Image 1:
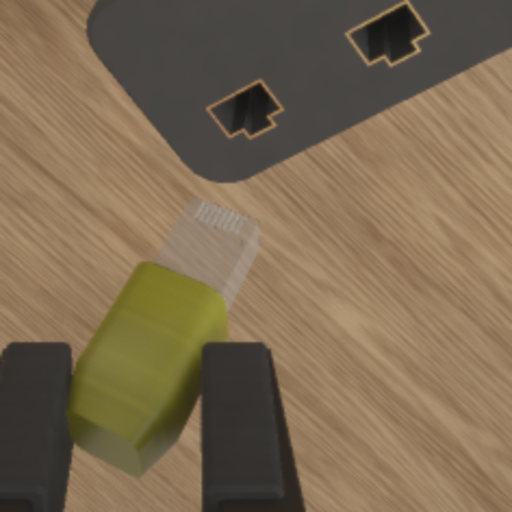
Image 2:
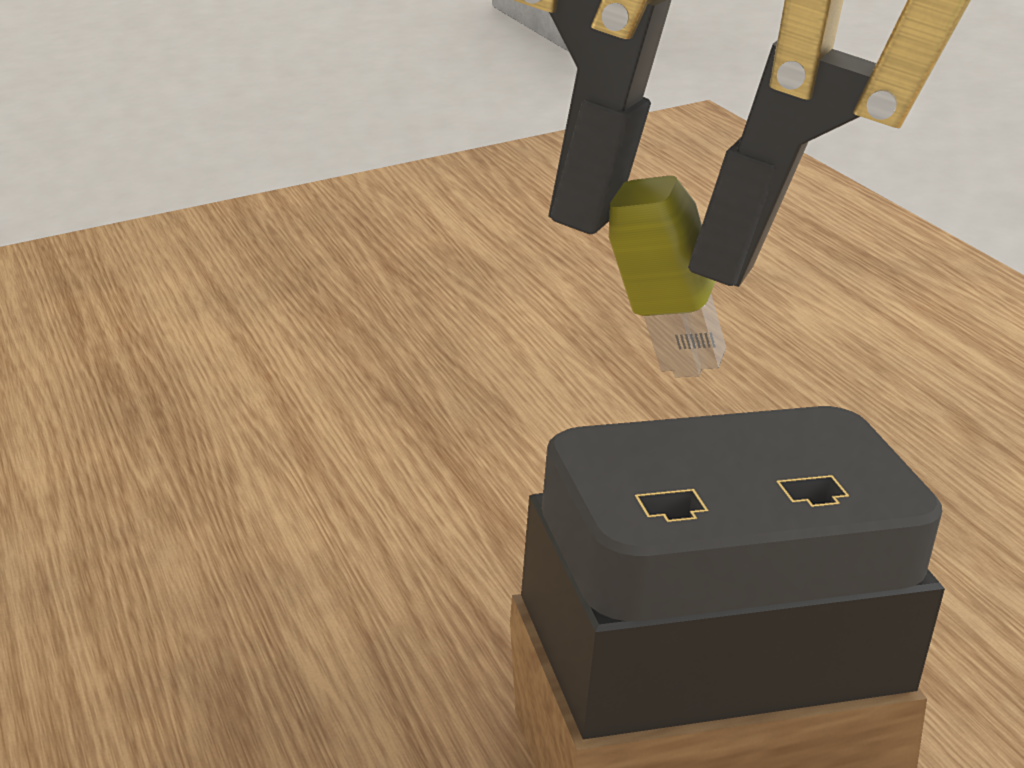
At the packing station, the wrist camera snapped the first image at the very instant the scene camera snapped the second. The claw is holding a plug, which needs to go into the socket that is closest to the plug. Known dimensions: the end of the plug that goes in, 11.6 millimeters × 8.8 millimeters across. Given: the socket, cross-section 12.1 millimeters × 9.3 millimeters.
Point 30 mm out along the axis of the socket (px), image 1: (226, 213)
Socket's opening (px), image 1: (244, 108)
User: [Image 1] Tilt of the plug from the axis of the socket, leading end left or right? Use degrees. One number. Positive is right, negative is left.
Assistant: 17
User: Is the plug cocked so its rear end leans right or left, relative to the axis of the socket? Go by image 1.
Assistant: Left
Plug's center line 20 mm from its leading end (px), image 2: (668, 274)
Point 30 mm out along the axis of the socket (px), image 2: (689, 374)
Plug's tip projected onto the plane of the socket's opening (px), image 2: (673, 501)
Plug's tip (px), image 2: (694, 360)
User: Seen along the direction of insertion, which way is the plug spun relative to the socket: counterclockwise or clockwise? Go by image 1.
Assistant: It's spun clockwise.
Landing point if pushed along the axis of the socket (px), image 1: (246, 104)
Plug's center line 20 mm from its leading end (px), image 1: (167, 327)
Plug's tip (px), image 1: (226, 220)
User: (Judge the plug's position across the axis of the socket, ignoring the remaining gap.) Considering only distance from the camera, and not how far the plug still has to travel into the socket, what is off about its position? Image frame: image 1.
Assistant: It is too close to the camera
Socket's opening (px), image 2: (671, 503)
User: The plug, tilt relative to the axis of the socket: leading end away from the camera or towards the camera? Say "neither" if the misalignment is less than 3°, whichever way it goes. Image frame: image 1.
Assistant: Towards
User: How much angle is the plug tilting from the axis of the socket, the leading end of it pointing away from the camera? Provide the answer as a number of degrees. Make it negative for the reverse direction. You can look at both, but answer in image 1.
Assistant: -14
